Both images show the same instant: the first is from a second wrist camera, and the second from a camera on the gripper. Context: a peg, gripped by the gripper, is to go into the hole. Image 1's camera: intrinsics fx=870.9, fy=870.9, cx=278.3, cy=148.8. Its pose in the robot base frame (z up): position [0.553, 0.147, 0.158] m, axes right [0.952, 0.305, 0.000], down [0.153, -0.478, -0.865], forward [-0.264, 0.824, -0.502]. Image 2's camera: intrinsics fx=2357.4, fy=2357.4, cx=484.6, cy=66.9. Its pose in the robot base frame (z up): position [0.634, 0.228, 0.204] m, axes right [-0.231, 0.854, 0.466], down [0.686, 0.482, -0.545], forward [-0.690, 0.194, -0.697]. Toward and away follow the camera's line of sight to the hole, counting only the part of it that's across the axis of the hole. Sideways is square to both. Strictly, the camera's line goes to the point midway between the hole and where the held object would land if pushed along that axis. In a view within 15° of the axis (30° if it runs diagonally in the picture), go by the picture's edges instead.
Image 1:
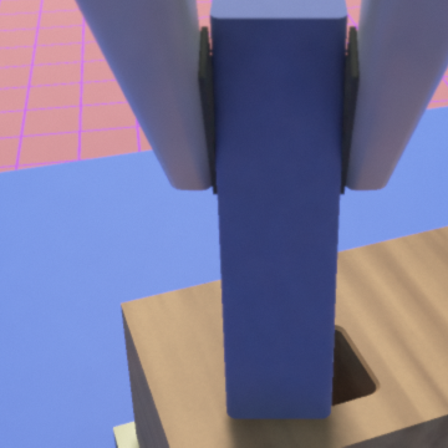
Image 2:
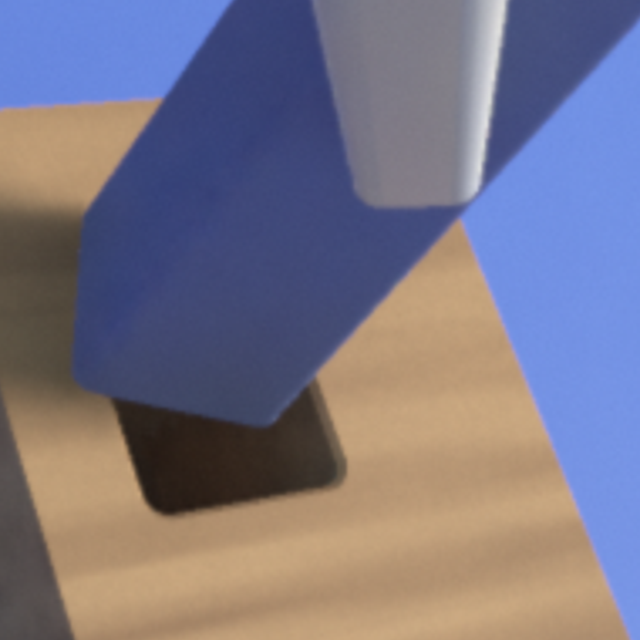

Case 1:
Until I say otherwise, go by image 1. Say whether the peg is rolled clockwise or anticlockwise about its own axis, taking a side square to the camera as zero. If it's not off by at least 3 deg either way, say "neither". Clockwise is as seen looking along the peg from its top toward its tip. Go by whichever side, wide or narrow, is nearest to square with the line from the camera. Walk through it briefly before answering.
Across its tip, its midline runs from (228, 380) to (329, 380)
Square to the camera, that would run from (228, 380) to (329, 380)
So it's rolled about 0°
=> neither
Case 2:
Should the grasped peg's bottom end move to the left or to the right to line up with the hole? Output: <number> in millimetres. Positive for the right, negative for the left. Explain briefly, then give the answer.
Tip at (278, 380), hole at (313, 368)
Gap along the axis ≈ 1.1 mm
Pushed straight in, it lands at (278, 384)
Its miss has a component of 34.4 px to the left
Scale that way ≈ 5.57 px/mm
Offset = 34.4 / 5.57 = 6.2 mm
=> 6.2
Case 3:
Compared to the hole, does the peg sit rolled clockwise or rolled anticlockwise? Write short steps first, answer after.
Across its tip, its midline runs from (228, 380) to (329, 380)
Matched to the hole, that would run from (230, 393) to (324, 367)
So it's rolled about 21° clockwise
=> Clockwise
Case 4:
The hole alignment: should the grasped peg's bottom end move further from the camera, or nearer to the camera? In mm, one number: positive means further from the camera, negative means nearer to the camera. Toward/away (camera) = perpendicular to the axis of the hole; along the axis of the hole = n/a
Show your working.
Image 1: tip at (278, 380), hole at (313, 368)
Image 2: tip at (179, 314), hole at (218, 397)
Let g be the gap along the axis, d the offset away from image 1's camera, and s the offset to the right in image 1
s ≈ -6.2 mm
In image 1 it looks -2.3 mm out along the axis: 0.72 g + 0.7 d + 0.02 s = -2.3
In image 2 it looks -6.9 mm across the axis (right is positive): 0.84 d + 0.54 s = -6.9
Solving: g = 1.1 mm, d = -4.2 mm
=> 4.2
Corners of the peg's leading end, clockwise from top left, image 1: (230, 345), (326, 345), (331, 418), (225, 418)
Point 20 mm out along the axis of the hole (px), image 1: (315, 281)
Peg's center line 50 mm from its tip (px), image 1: (278, 133)
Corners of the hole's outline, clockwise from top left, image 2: (87, 313), (278, 289), (347, 480), (152, 516)
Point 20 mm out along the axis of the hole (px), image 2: (319, 280)
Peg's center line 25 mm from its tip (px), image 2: (303, 158)
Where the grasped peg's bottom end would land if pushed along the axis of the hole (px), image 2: (174, 320)
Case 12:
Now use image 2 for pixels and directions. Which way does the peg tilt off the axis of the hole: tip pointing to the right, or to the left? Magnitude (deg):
0 deg
